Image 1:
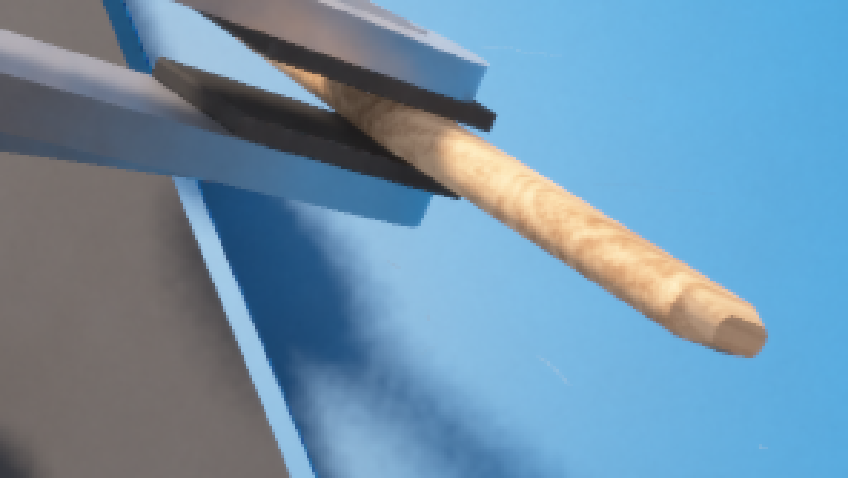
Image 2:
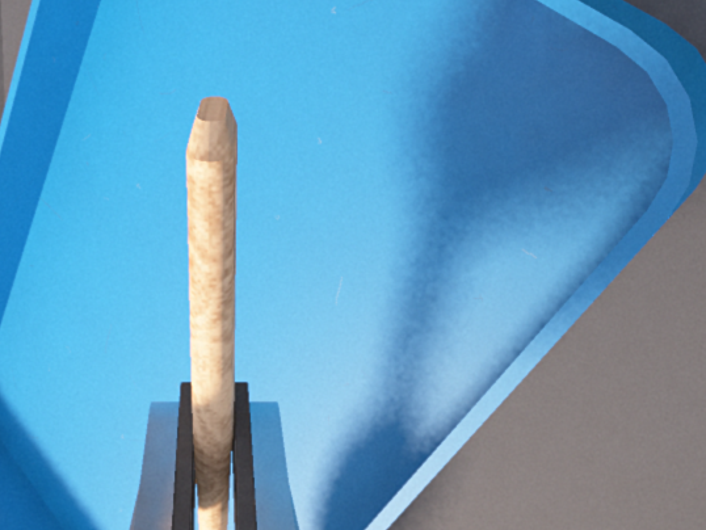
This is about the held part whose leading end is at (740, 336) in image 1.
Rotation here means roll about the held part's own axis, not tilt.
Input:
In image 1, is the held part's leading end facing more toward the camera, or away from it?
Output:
toward

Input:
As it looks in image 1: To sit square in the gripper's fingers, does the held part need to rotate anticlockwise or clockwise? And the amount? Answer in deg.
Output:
anticlockwise, 5°

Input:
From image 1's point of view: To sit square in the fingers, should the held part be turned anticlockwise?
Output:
yes
